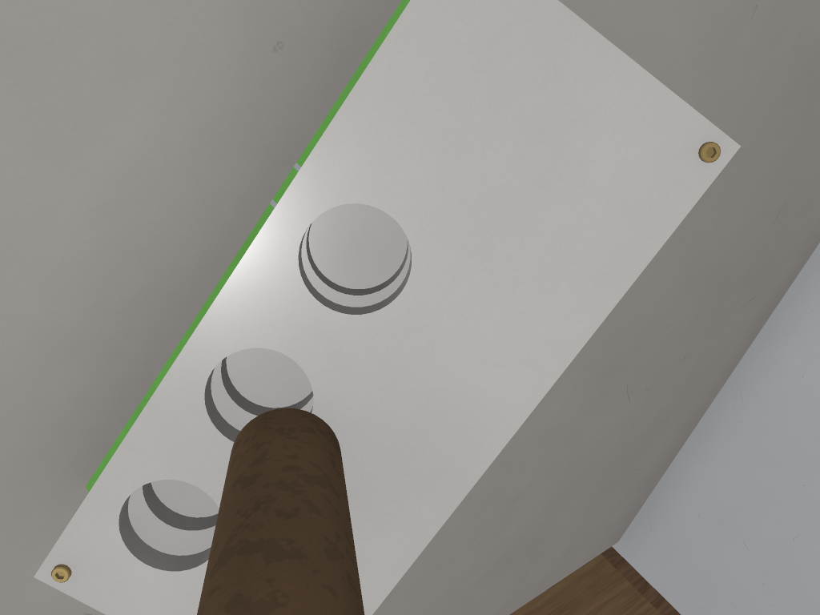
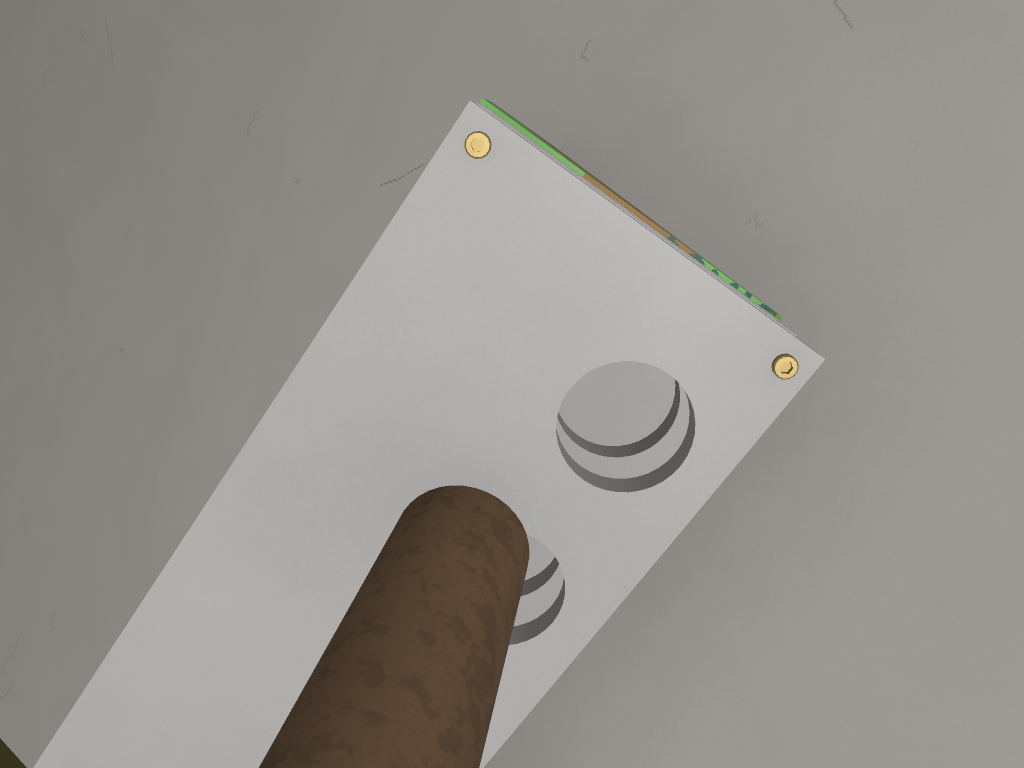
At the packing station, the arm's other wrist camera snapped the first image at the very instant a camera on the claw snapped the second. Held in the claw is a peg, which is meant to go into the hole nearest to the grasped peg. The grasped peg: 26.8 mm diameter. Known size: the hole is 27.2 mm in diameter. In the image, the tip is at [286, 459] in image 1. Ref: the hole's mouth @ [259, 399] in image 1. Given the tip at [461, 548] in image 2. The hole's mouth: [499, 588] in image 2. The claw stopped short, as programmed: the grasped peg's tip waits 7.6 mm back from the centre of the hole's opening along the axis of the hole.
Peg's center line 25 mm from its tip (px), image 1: [284, 509]
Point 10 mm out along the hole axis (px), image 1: [252, 415]
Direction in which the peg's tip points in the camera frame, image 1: [-0.15, -0.22, 0.96]
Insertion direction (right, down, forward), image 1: [-0.04, -0.26, 0.96]
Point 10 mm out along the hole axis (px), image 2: [497, 613]
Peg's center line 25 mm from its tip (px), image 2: [433, 619]
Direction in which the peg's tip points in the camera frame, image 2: [0.14, -0.31, 0.94]
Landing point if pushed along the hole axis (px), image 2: [464, 530]
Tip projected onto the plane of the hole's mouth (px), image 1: [290, 445]

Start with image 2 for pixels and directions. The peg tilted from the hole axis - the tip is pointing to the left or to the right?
Right

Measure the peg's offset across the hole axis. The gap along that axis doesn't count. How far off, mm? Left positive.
8.7 mm

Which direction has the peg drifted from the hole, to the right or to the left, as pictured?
It has drifted to the left.

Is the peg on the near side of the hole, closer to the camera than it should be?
Yes

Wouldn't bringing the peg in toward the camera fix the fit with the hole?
No

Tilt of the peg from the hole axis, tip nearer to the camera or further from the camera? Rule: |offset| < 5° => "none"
none

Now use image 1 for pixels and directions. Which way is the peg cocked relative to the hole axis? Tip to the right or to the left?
Left
